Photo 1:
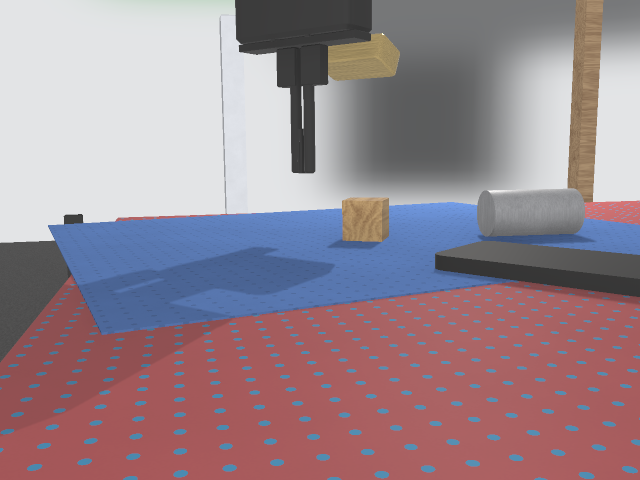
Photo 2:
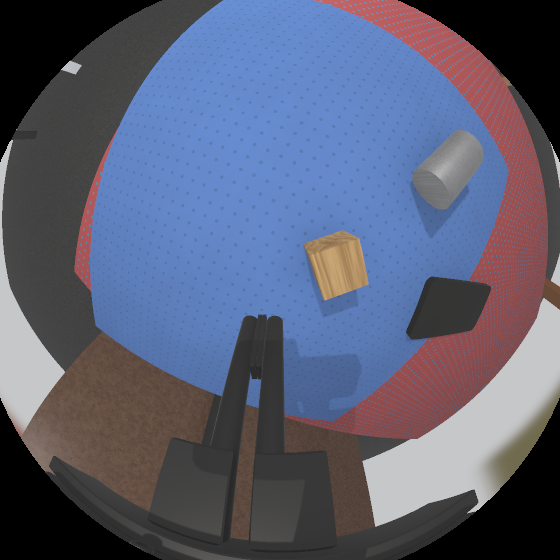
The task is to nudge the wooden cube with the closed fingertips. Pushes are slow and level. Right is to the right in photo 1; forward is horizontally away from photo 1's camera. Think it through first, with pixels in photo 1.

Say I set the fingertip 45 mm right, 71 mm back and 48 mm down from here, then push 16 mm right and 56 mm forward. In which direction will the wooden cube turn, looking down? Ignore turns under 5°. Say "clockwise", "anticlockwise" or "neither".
Center of mass: [366, 218]
Path: [363, 242] to [377, 232]
Looking along the push, its line passes 10 mm right of the center of mass.
Pushing on the right turns it counterclockwise.
Answer: anticlockwise
